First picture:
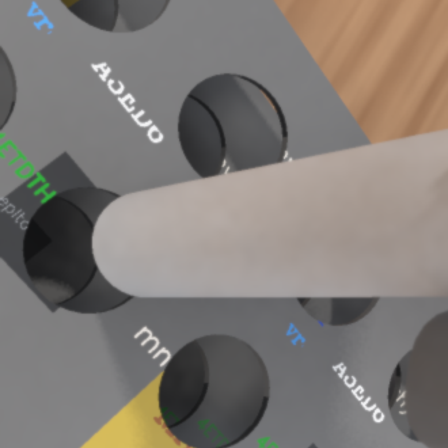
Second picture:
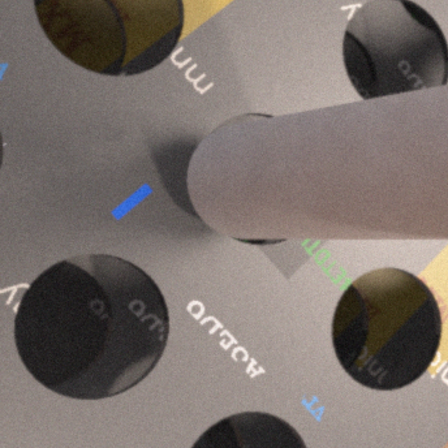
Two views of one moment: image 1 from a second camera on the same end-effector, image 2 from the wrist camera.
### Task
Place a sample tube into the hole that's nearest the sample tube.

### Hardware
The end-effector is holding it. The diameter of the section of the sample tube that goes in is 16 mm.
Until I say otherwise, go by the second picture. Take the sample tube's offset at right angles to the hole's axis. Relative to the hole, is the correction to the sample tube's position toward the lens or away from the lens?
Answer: Away from the lens

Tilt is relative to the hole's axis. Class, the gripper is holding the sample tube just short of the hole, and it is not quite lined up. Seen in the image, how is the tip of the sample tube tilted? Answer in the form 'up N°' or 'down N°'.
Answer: up 2°

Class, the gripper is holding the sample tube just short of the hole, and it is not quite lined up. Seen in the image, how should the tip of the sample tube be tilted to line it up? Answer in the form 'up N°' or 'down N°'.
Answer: down 2°

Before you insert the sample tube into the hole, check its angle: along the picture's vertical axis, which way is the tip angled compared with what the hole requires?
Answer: Up
